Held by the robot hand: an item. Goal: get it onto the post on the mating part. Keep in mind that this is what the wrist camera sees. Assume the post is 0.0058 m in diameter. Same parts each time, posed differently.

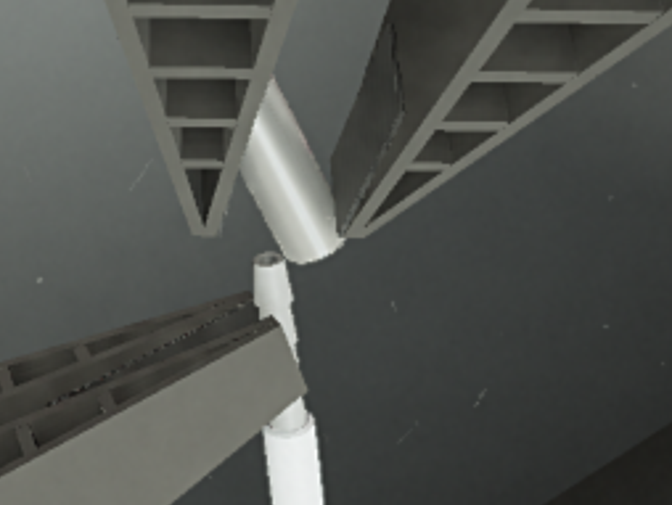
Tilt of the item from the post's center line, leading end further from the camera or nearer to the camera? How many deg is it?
Further, 3.1 degrees
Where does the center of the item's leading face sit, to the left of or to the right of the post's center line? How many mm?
Right, 7.4 mm
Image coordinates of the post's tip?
(268, 259)
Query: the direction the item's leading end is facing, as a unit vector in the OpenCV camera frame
[0.47, 0.81, 0.35]

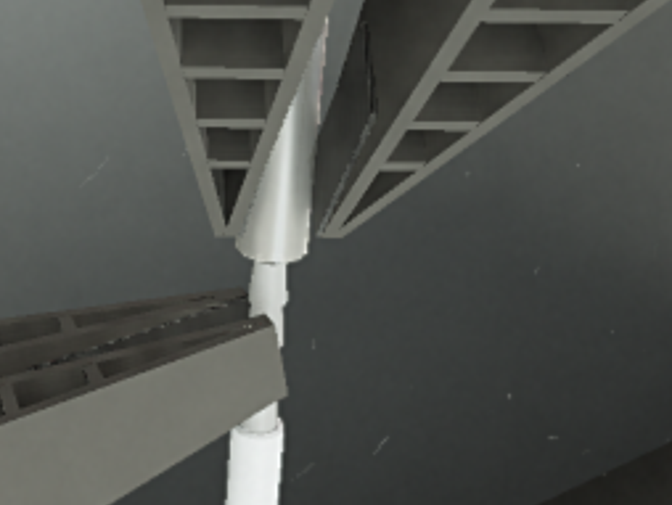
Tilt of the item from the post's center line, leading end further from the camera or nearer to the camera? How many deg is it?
0.0 degrees
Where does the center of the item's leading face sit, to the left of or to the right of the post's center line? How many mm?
0.0 mm
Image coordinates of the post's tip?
(270, 258)
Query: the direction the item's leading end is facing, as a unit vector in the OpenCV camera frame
[-0.02, 0.93, 0.37]

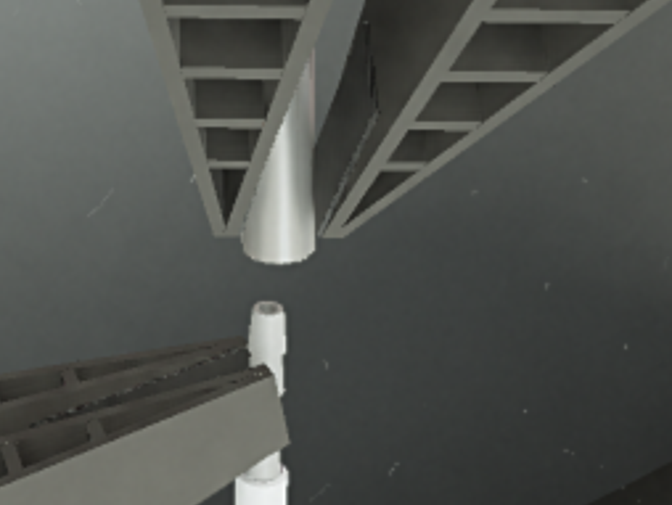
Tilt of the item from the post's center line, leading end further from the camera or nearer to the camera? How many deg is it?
Nearer, 0.9 degrees
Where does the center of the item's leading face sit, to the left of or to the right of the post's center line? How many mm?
Right, 1.1 mm
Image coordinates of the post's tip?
(268, 308)
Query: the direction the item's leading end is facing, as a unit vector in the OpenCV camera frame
[0.06, 0.94, 0.34]

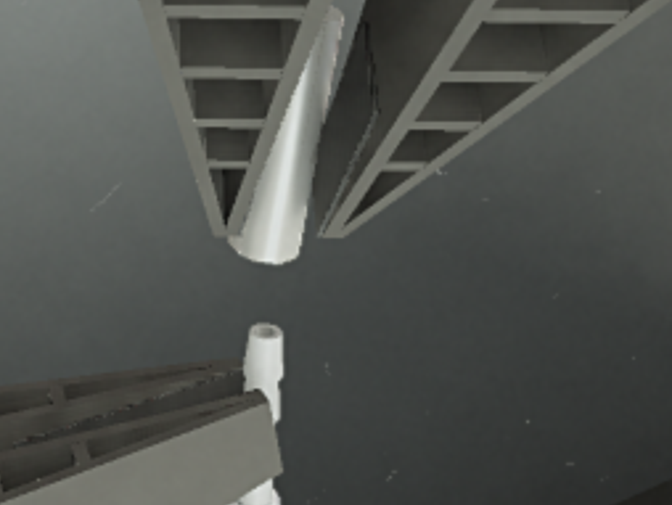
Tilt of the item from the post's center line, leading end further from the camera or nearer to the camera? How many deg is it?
Further, 2.2 degrees
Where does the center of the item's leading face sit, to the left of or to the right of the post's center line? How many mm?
Left, 1.3 mm
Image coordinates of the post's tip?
(265, 331)
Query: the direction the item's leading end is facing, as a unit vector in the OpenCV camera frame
[-0.10, 0.90, 0.42]

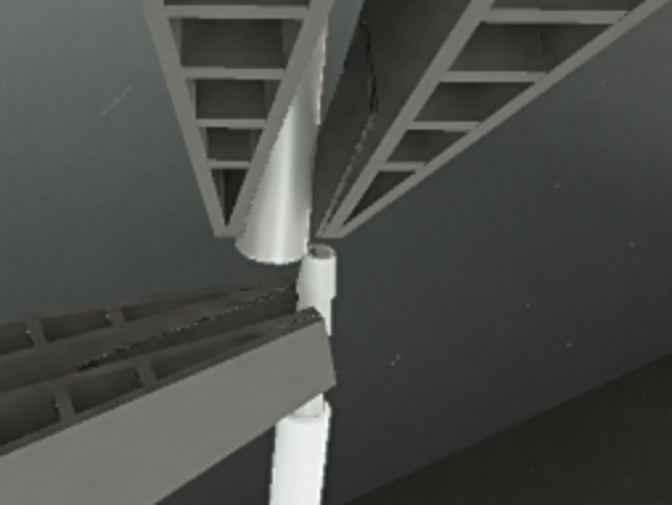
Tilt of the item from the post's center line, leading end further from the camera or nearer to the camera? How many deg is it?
Nearer, 5.7 degrees
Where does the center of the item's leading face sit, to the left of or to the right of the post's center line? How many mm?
Left, 7.1 mm
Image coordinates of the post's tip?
(319, 251)
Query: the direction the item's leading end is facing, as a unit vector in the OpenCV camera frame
[-0.02, 0.93, 0.37]

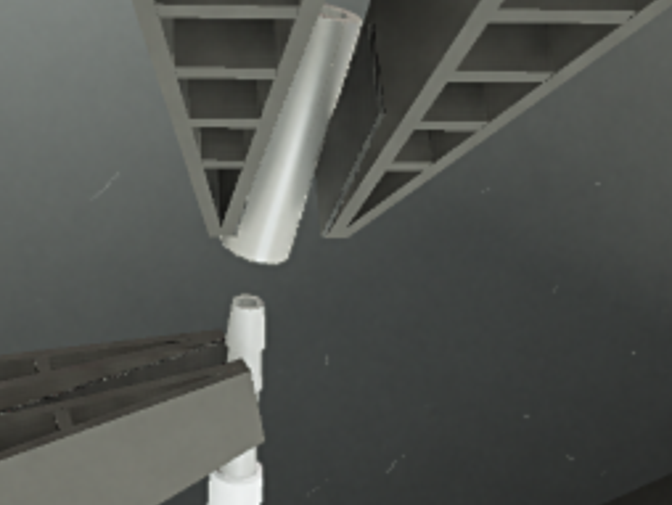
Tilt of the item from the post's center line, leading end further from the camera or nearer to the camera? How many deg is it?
Nearer, 2.5 degrees
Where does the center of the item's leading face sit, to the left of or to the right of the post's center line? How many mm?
Right, 0.2 mm
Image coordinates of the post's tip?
(248, 302)
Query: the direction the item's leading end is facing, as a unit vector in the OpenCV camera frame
[-0.22, 0.91, 0.35]

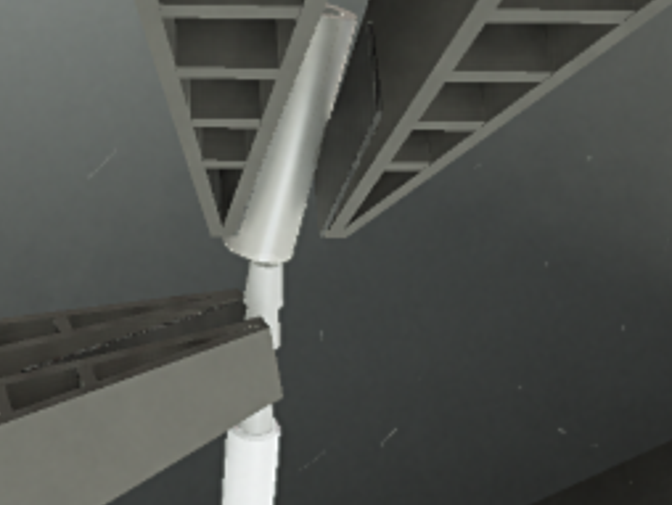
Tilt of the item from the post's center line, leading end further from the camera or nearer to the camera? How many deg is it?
Nearer, 3.8 degrees
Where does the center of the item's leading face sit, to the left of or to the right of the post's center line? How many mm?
Left, 1.6 mm
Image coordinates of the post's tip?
(266, 260)
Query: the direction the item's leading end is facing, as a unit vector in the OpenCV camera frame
[-0.19, 0.92, 0.34]

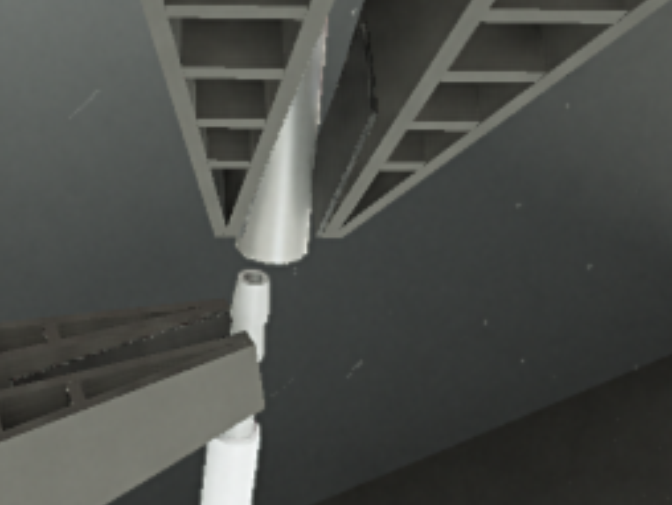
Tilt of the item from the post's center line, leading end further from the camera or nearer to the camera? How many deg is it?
Nearer, 5.5 degrees
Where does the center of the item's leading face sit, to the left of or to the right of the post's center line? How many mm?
Right, 2.0 mm
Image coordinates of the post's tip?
(253, 277)
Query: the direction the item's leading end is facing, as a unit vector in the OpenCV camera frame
[-0.02, 0.93, 0.37]
